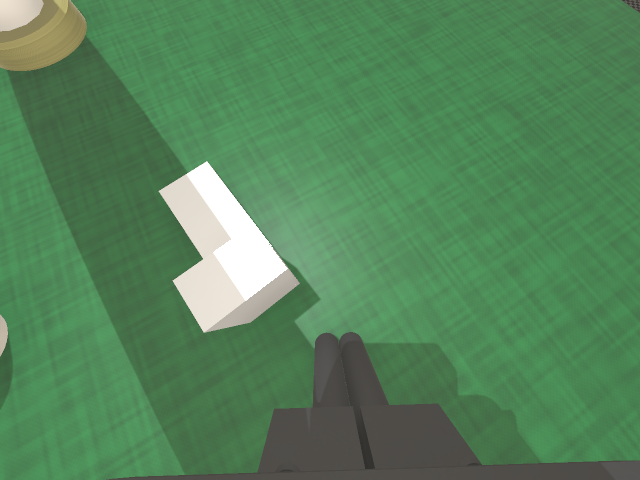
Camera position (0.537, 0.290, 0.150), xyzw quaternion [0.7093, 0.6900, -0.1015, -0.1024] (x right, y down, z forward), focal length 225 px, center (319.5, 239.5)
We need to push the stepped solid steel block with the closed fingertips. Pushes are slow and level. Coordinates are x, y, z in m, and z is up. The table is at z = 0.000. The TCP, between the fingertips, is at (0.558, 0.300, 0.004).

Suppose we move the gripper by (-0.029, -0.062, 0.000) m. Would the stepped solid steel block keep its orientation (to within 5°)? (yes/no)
no

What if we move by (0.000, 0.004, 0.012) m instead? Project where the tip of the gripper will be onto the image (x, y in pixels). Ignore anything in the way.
(347, 347)

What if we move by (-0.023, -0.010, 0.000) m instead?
(320, 303)

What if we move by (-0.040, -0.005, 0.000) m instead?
(327, 276)

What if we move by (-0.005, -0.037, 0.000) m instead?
(276, 336)
